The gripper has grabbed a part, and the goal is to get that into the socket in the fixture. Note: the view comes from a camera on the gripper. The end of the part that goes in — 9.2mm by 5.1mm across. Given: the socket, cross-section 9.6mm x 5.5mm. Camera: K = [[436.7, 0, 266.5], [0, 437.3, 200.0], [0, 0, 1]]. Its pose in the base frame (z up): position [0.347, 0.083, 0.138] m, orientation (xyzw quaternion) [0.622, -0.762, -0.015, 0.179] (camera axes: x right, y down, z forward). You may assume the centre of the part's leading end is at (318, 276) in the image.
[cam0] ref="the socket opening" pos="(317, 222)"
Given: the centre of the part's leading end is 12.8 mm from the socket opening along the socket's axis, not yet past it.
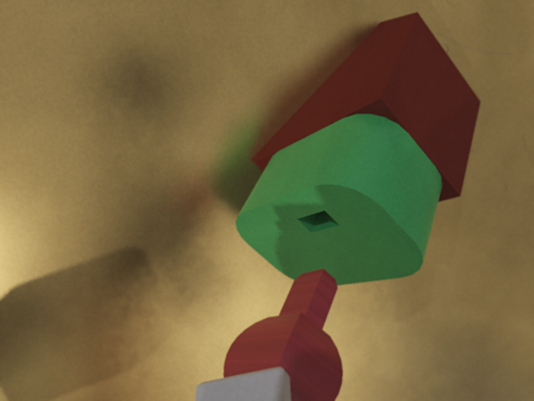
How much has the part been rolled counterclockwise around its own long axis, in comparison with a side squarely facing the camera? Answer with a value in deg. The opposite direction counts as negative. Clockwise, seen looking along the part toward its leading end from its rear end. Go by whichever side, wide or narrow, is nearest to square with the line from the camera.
-34
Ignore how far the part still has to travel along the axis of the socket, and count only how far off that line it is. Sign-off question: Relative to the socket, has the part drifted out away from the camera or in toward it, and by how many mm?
Out away from the camera, 0.7 mm
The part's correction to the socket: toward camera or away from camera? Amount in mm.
Toward camera, 0.7 mm.
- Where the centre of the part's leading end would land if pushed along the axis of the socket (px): (336, 231)
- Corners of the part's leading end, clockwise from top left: (302, 273), (323, 268), (335, 279), (313, 283)
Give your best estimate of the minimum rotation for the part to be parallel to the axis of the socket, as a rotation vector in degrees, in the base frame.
[0, -1, 1]
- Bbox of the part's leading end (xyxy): [302, 268, 335, 283]
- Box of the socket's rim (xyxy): [297, 210, 339, 232]
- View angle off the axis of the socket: 56 degrees
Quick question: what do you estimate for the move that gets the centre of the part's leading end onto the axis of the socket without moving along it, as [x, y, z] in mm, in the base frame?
[2.8, 3.7, -1.9]
